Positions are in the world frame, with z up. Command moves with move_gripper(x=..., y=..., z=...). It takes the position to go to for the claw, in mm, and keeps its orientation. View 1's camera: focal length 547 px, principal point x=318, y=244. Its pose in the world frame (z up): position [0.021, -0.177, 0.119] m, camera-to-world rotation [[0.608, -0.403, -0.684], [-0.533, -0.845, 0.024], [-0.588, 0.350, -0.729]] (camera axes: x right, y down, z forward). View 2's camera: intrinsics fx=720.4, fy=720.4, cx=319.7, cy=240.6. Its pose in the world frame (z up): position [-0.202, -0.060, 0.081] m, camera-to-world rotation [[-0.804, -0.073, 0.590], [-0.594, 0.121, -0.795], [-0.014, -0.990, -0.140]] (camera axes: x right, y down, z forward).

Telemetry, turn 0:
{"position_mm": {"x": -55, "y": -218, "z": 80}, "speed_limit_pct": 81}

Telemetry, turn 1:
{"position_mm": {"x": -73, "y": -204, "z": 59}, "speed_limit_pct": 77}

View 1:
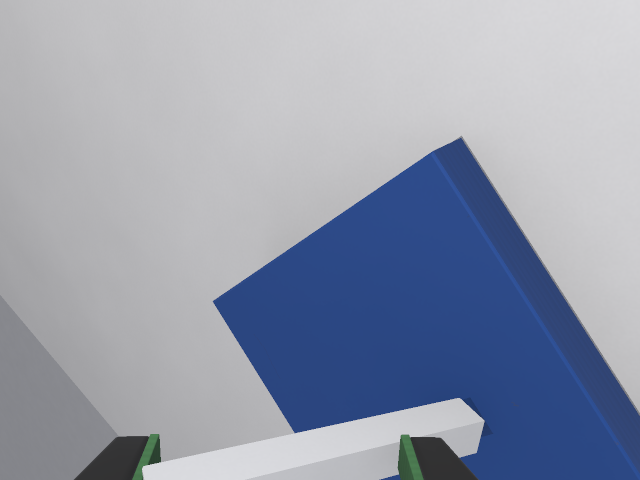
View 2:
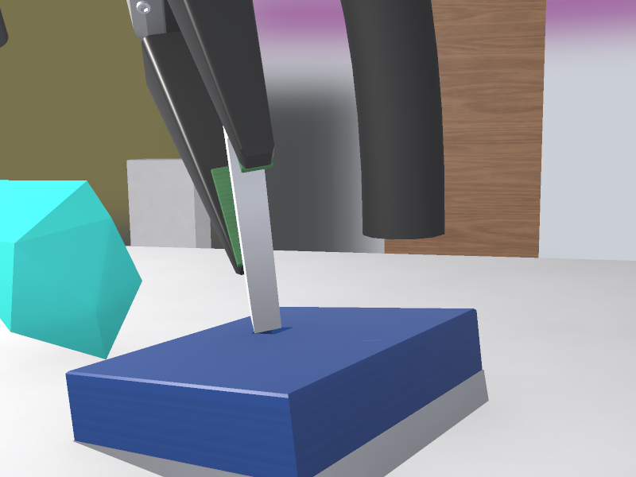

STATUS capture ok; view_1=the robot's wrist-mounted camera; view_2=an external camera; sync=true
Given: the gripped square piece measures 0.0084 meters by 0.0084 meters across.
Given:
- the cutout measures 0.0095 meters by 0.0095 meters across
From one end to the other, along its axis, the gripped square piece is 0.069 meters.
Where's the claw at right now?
{"x": -73, "y": -204, "z": 59}
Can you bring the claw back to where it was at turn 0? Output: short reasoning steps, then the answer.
Now at {"x": -73, "y": -204, "z": 59}
Move by {"x": 18, "y": -14, "z": 21}
x: -73 + 18 = -55
y: -204 - 14 = -218
z: 59 + 21 = 80
So: move_gripper(x=-55, y=-218, z=80)
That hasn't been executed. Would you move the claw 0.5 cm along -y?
move_gripper(x=-73, y=-209, z=59)
